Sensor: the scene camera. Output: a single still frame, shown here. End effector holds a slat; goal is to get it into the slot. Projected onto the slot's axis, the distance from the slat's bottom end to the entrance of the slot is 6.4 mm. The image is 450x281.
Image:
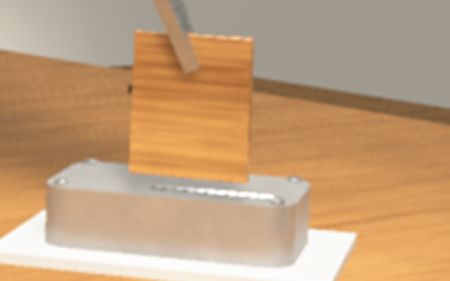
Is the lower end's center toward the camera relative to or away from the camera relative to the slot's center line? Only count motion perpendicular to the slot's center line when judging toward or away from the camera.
Toward
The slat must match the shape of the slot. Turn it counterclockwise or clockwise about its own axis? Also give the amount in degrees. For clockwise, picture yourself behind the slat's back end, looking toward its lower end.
Counterclockwise, 4°
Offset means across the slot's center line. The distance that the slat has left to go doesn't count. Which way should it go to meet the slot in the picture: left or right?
Right
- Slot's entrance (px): [211, 192]
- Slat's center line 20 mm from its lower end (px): [191, 111]
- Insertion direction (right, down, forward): [-0.03, 1.00, 0.00]
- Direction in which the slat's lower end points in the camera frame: [-0.04, 1.00, -0.03]
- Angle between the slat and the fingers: 24°
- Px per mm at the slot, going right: 3.2
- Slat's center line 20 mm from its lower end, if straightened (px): [190, 112]
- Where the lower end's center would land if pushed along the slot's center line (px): [187, 198]
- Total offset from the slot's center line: 14.1 mm
